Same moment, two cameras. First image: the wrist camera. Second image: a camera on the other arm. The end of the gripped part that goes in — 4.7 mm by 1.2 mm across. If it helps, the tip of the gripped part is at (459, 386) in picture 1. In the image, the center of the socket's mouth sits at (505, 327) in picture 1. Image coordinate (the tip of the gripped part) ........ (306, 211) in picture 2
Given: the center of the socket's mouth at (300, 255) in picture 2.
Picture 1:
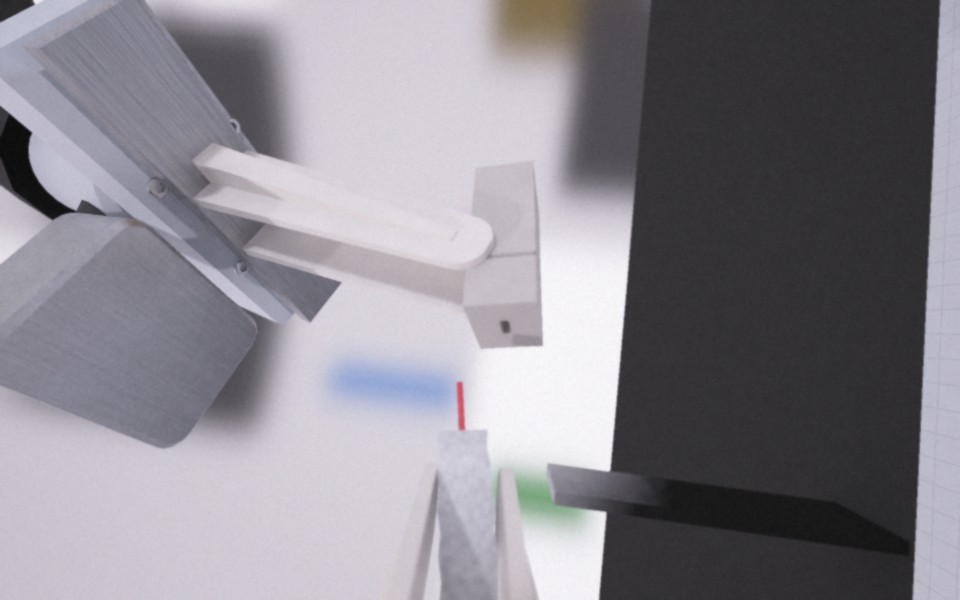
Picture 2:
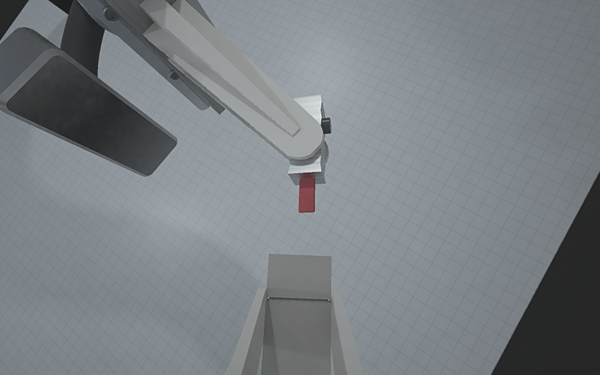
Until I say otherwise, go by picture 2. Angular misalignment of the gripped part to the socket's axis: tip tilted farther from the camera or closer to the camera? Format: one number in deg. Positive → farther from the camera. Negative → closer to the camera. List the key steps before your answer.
Tip at (306, 211)
30 mm back along its center line: (308, 123)
If it were straight, that would be at (309, 116)
The difference has a component of 6.1 px farther from the camera
At about 1.57 px/mm, that's 6.1 / 1.57 = 3.9 mm
Its rear end leans asin(3.9 / 30) = 7° that way, so its tip points closer to the camera
=> -7

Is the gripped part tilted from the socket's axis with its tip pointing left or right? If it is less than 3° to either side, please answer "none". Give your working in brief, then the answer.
Tip at (306, 211)
30 mm back along its center line: (308, 123)
If it were straight, that would be at (309, 116)
The difference has a component of 0.3 px left
At about 3.13 px/mm, that's 0.3 / 3.13 = 0.1 mm
Its rear end leans asin(0.1 / 30) = 0° that way
=> none

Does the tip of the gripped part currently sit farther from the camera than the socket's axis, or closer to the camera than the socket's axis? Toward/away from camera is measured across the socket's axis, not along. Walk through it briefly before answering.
Picture 2: tip at (306, 211), socket at (300, 255)
Picture 1: tip at (459, 386), socket at (505, 327)
Let g be the gap along the axis, d the offset away from picture 2's camera, and s the offset to the right in picture 2
s ≈ 1.5 mm
In picture 2 it looks 11.9 mm out along the axis: 1.0 g = 11.9
In picture 1 it looks -8.7 mm across the axis (right is positive): 0.99 d + 0.15 s = -8.7
Solving: g = 11.9 mm, d = -9.0 mm
=> closer

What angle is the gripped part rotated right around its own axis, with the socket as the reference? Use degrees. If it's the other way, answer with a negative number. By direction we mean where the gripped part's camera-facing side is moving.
-13

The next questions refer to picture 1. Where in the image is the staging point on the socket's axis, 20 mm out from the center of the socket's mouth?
(503, 425)

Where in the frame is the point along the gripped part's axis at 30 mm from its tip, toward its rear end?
(468, 568)

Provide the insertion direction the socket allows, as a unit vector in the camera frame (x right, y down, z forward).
[0.06, -0.83, 0.56]

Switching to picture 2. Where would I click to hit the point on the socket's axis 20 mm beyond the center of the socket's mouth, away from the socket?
(302, 191)

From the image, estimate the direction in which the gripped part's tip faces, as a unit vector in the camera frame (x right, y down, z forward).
[-0.03, 0.93, -0.38]

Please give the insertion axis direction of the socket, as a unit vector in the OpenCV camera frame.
[-0.04, 0.97, -0.25]

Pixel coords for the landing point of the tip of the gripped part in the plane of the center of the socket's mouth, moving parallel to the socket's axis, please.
(305, 255)

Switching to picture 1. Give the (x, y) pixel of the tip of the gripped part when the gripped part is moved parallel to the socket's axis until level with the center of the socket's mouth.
(464, 333)
